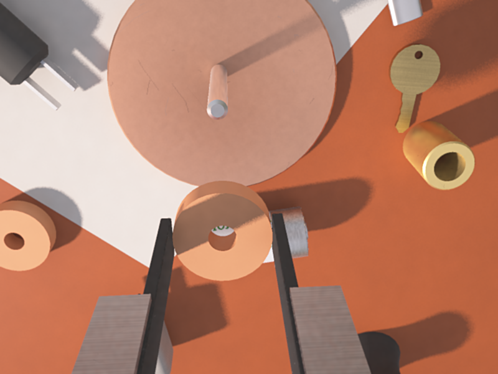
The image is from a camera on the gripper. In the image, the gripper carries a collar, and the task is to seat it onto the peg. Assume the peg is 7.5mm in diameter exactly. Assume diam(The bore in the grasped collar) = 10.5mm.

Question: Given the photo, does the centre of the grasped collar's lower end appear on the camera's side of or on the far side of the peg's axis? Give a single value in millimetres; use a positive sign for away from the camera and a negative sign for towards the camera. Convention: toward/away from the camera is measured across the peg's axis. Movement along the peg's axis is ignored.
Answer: +42.6
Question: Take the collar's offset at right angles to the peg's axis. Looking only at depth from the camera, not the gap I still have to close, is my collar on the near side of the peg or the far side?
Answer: It's on the far side.
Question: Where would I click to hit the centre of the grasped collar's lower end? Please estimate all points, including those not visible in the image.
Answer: (222, 223)
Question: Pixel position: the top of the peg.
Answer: (217, 110)
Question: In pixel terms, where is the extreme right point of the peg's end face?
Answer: (224, 110)
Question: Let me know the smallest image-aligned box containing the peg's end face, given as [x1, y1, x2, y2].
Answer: [210, 104, 224, 117]
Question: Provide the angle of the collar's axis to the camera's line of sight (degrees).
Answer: 28
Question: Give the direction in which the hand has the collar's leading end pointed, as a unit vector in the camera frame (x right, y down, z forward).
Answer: [-0.03, -0.40, 0.92]
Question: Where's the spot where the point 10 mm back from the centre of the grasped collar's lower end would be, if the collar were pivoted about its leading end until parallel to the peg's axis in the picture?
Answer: (222, 237)
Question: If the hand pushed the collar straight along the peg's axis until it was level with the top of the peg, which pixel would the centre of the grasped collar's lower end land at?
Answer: (222, 216)
